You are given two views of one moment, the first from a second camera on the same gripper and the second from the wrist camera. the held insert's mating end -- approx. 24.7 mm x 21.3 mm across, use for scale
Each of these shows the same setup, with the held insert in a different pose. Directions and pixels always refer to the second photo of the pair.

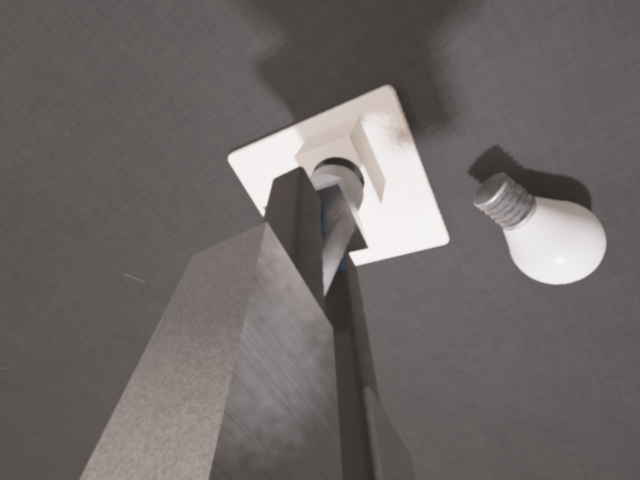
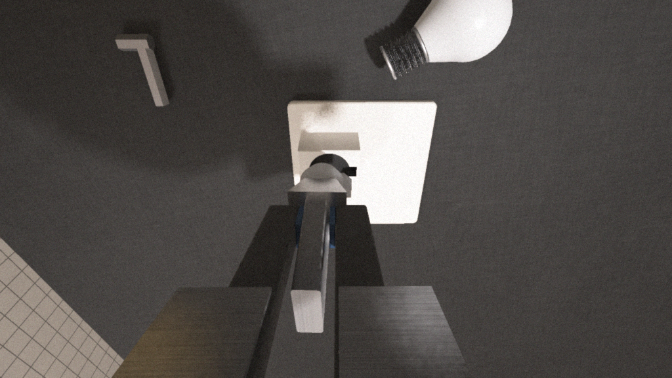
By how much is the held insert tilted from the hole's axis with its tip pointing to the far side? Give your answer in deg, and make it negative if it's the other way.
-4

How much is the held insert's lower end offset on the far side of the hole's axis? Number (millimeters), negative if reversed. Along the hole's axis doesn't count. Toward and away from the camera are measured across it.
-4.2

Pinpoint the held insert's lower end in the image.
[322, 175]

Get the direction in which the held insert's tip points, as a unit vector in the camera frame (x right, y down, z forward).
[0.03, -0.63, 0.78]

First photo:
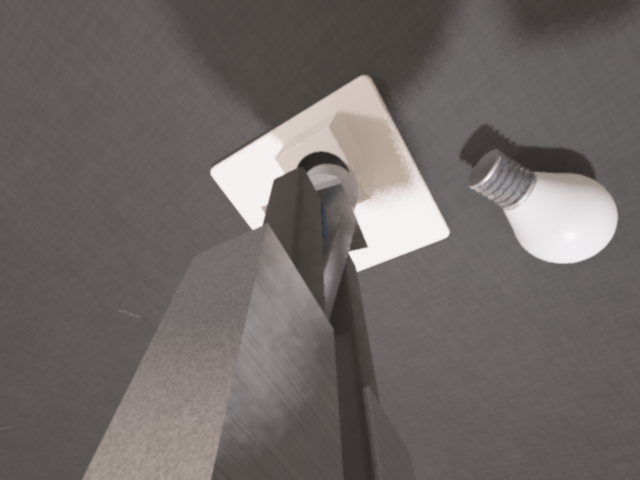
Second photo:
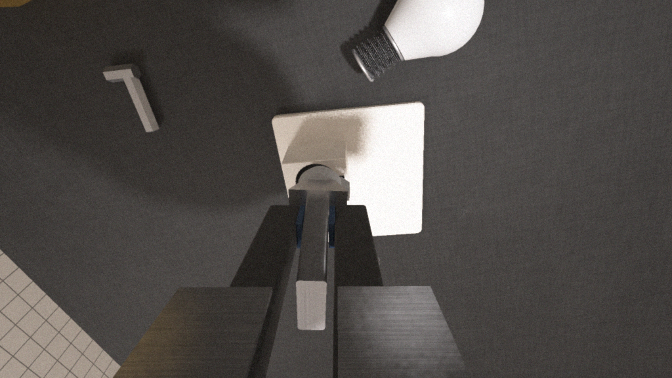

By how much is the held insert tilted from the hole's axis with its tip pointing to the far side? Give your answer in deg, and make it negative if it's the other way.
-3

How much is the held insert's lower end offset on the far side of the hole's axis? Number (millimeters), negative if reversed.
-4.3

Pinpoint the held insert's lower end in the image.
[320, 179]

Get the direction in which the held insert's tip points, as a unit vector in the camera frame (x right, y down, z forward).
[-0.01, -0.57, 0.82]

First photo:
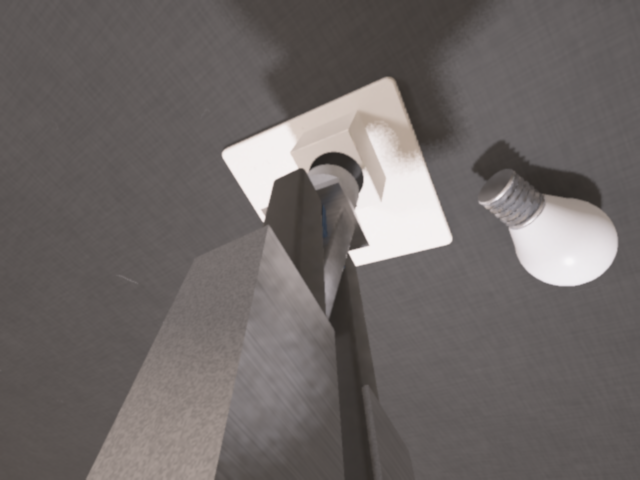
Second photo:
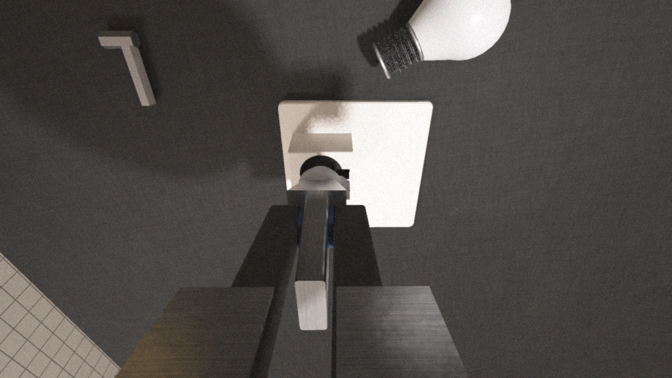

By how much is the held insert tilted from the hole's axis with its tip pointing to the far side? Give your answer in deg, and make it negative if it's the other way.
0

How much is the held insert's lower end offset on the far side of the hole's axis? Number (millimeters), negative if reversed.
0.0

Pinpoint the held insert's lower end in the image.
[320, 179]

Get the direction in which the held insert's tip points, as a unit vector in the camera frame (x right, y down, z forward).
[-0.01, -0.57, 0.82]
